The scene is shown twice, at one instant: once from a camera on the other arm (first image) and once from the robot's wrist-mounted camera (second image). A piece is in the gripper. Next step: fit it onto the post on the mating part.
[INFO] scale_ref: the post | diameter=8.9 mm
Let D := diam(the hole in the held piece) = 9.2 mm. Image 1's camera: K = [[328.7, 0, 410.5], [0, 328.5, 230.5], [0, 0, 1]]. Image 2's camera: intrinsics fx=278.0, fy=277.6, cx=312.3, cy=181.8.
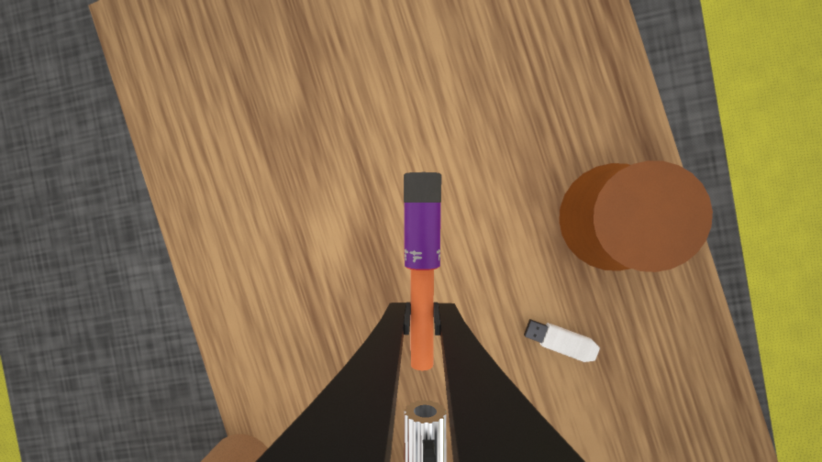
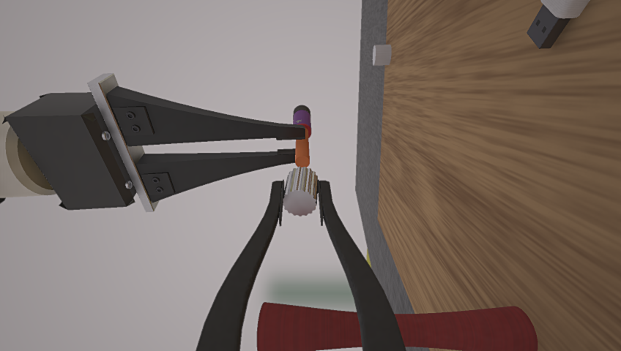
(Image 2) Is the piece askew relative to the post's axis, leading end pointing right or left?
Right
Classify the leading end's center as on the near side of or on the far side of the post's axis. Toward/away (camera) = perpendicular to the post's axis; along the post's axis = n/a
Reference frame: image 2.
Near side
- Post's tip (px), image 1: (422, 364)
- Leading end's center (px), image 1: (425, 411)
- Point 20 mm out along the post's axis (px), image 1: (421, 411)
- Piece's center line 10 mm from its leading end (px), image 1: (425, 435)
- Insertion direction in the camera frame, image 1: [0.00, -0.99, -0.10]
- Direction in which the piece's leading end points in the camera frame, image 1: [0.00, -1.00, -0.01]
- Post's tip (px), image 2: (302, 162)
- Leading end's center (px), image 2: (302, 179)
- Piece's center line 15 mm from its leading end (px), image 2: (300, 196)
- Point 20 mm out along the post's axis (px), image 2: (302, 181)
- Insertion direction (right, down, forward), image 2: [-0.04, -0.60, 0.80]
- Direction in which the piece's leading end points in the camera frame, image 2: [0.05, -0.59, 0.81]
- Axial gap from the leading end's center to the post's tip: 19.6 mm
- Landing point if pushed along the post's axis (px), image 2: (302, 160)
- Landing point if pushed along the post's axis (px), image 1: (425, 364)
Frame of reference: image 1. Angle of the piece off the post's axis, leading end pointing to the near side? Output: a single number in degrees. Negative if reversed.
-5
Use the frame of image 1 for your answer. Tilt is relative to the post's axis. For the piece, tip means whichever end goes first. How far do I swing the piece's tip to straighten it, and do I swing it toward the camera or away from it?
5°, toward the camera
